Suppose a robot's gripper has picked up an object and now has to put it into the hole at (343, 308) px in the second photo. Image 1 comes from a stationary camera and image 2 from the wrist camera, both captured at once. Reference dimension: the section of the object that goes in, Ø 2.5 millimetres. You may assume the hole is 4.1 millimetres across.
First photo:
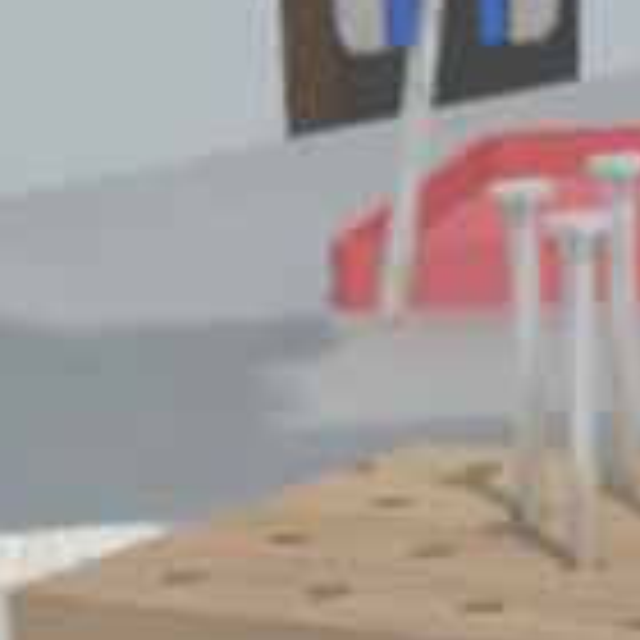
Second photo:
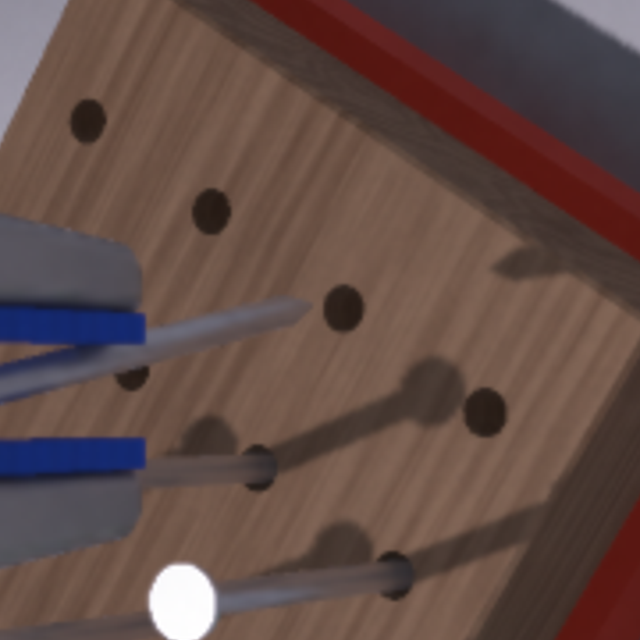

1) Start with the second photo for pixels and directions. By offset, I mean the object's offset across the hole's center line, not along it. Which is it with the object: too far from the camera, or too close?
Too close to the camera, 5.8 mm.
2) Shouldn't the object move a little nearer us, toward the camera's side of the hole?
No
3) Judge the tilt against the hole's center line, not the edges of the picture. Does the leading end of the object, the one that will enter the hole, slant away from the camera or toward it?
away
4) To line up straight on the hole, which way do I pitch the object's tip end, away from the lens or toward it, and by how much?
Toward the lens, 2°
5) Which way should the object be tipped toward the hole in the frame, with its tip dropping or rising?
dropping
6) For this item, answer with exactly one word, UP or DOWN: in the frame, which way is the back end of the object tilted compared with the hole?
DOWN
